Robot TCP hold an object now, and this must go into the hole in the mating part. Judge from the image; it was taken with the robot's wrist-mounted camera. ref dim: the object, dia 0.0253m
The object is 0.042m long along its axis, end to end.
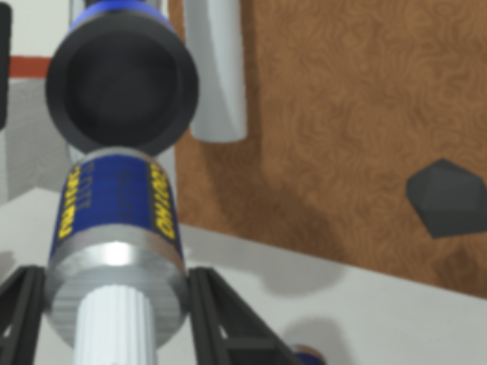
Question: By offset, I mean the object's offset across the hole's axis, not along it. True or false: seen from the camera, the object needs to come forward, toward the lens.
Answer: True
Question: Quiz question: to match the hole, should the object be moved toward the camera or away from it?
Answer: Toward it
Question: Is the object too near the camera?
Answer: No
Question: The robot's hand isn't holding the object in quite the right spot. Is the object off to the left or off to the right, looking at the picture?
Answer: It's off to the left.
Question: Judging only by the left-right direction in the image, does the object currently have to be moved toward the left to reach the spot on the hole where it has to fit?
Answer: No
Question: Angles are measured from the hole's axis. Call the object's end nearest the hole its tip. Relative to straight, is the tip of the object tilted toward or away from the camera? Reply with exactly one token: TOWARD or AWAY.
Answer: TOWARD
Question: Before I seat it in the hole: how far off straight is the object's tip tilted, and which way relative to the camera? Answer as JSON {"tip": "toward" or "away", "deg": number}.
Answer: {"tip": "toward", "deg": 9}
